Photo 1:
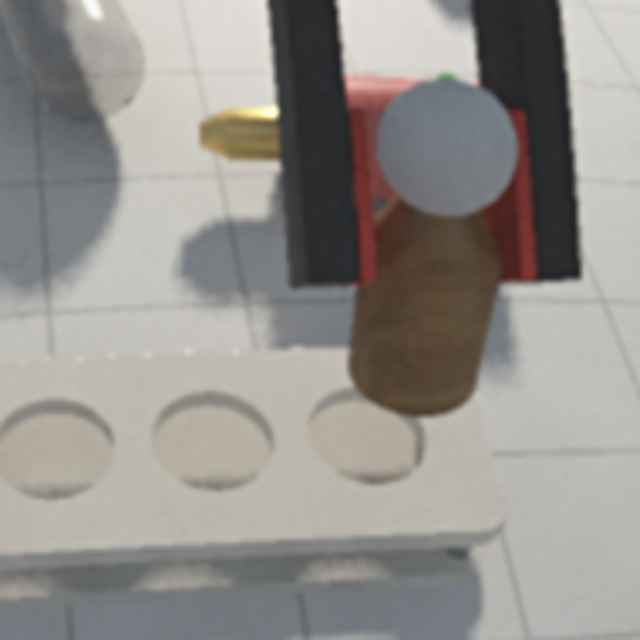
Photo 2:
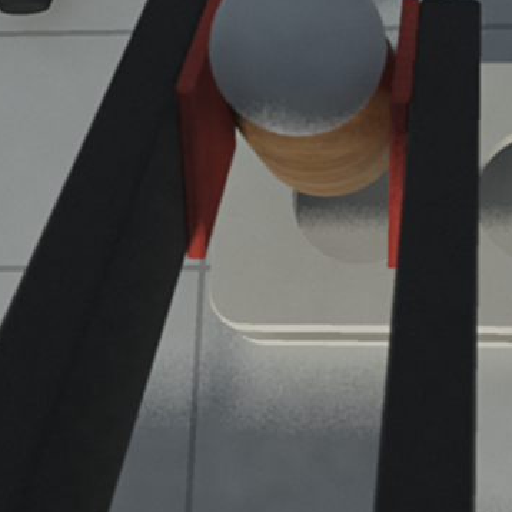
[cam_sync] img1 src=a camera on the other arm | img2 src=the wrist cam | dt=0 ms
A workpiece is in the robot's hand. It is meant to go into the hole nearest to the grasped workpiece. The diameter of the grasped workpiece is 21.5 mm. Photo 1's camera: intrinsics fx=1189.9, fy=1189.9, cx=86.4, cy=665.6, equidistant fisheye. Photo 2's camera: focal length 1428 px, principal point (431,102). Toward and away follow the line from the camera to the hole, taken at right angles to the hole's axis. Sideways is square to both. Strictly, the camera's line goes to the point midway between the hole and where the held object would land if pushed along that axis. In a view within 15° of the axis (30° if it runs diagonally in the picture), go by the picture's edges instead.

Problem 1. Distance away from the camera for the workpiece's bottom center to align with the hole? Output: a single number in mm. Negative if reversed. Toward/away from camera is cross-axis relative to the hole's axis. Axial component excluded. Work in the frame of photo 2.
-5.3
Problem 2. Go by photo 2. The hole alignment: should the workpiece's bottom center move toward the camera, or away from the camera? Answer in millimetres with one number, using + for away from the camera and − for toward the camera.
-5.3
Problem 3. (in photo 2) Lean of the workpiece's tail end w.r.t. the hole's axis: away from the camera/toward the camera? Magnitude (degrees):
toward, 7°
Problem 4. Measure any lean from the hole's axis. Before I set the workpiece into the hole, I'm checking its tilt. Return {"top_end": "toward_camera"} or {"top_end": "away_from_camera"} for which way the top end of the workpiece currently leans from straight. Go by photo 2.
{"top_end": "toward_camera"}
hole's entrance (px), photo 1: (367,434)
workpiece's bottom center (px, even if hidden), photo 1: (412,371)
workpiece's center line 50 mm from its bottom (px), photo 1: (451,110)
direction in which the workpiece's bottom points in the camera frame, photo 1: [0.09, 0.52, 0.85]
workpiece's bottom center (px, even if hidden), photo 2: (328,120)
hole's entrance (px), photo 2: (362,194)
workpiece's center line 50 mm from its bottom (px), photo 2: (292,34)
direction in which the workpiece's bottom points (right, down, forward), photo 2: [0.00, 0.19, 0.98]
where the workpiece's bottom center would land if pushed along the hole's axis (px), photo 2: (348,164)
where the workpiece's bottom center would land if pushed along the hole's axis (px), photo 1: (384,455)
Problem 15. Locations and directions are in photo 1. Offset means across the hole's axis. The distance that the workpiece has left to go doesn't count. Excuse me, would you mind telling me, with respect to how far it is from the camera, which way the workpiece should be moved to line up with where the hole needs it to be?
Farther from the camera
